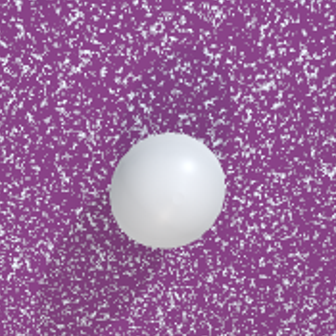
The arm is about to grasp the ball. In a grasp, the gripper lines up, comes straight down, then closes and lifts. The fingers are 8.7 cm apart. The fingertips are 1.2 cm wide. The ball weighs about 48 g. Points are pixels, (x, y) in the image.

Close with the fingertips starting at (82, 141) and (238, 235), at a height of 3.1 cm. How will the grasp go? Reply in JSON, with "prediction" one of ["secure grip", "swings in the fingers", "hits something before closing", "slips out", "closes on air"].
{"prediction": "secure grip"}
